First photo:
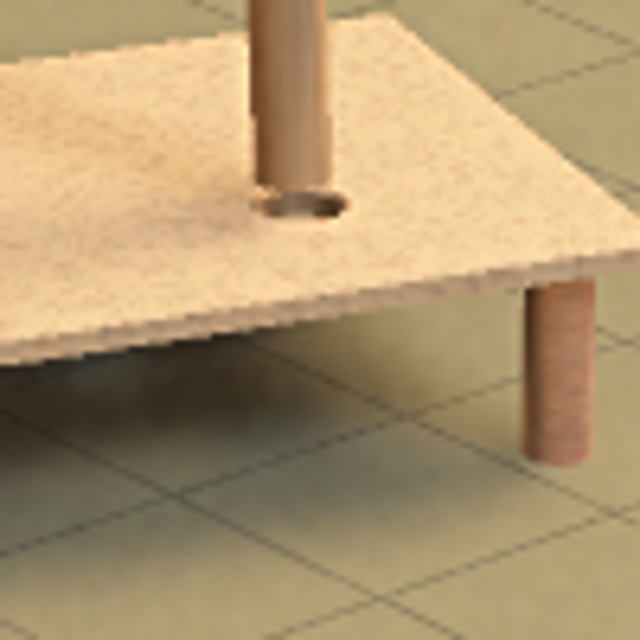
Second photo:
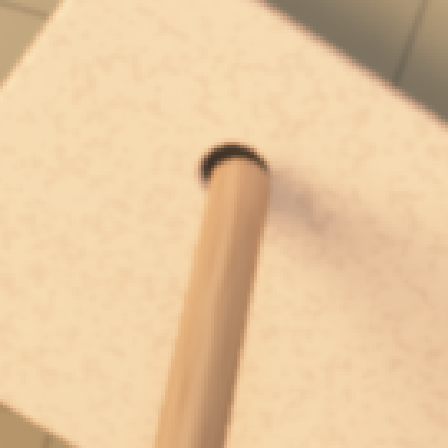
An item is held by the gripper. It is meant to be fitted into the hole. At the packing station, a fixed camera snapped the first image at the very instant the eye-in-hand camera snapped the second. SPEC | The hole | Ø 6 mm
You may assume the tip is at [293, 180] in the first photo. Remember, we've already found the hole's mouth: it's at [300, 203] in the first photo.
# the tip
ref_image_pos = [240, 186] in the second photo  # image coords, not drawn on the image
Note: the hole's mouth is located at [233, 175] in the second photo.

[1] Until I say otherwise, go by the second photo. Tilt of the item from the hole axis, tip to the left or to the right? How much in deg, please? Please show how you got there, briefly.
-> Tip at [240, 186]
30 mm back along its center line: [202, 381]
If it were straight, that would be at [224, 357]
The difference has a component of 19.7 px to the left
At about 12.75 px/mm, that's 19.7 / 12.75 = 1.5 mm
Its rear end leans asin(1.5 / 30) = 3° that way, so its tip points to the right
Answer: Right, 3°
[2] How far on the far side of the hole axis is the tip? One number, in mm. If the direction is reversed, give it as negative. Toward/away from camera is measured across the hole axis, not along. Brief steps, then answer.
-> The second photo: tip at [240, 186], hole at [233, 175]
The first photo: tip at [293, 180], hole at [300, 203]
Let g be the gap along the axis, d the offset away from the second photo's camera, and s the offset to the right in the second photo
s ≈ 0.7 mm
In the second photo it looks 0.9 mm out along the axis: 0.45 g + 0.9 d = 0.9
In the first photo it looks 1.6 mm out along the axis: 0.93 g + 0.22 d - 0.29 s = 1.6
Solving: g = 1.9 mm, d = 0.0 mm
Answer: 0.0
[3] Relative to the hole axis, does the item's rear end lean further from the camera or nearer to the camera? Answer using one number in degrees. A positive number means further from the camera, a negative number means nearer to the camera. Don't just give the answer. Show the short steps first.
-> If it were straight, the item would be seen about 27° from end-on
It's seen about 31° from end-on
Its rear end leans 31 - 27 = 4° further from the camera, so its tip points nearer to the camera
Answer: 4
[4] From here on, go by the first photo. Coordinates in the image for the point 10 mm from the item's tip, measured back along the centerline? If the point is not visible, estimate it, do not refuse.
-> [287, 34]
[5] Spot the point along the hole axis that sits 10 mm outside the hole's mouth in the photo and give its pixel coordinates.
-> [299, 62]
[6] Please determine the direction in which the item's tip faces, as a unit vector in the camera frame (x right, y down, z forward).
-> [0.00, 0.88, 0.48]
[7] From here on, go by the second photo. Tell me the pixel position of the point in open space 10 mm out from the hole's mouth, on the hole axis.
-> [228, 227]
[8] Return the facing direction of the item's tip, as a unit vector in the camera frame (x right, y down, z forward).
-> [0.05, -0.58, 0.81]
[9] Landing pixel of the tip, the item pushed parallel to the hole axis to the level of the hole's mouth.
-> [241, 176]
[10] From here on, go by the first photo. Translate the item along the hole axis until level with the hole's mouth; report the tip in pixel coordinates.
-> [293, 206]
